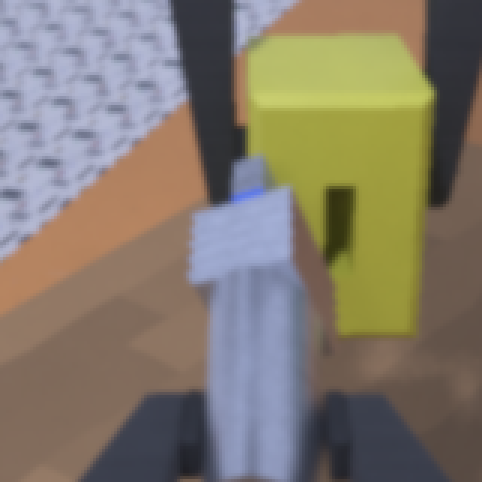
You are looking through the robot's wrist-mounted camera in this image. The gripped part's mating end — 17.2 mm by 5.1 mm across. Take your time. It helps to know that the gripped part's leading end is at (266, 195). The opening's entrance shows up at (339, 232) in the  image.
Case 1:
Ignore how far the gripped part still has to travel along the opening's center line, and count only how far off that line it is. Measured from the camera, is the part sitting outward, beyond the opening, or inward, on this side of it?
Inward

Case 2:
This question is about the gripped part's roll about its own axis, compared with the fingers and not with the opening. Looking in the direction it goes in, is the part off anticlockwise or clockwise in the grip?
anticlockwise

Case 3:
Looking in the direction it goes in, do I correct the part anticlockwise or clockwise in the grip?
clockwise

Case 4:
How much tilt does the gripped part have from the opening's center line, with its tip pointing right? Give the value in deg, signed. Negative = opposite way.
4

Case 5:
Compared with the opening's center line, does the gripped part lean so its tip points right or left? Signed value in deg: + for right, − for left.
4

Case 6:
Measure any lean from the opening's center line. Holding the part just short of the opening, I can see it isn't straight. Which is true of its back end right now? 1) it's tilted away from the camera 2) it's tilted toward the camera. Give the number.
1

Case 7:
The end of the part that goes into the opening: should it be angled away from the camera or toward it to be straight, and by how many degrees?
Away from the camera, 18°

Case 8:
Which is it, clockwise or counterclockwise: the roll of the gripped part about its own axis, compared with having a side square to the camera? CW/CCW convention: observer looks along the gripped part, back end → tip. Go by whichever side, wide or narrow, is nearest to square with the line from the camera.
Counterclockwise

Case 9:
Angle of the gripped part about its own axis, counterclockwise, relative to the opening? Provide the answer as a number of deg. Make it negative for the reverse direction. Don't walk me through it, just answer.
20

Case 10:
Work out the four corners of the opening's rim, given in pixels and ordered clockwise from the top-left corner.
(325, 185), (356, 185), (352, 277), (323, 277)

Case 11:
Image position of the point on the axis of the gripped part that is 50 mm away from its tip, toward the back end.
(265, 430)

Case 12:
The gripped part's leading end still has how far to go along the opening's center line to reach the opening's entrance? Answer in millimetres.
9.2 mm

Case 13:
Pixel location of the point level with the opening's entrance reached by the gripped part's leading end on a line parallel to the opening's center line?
(265, 177)
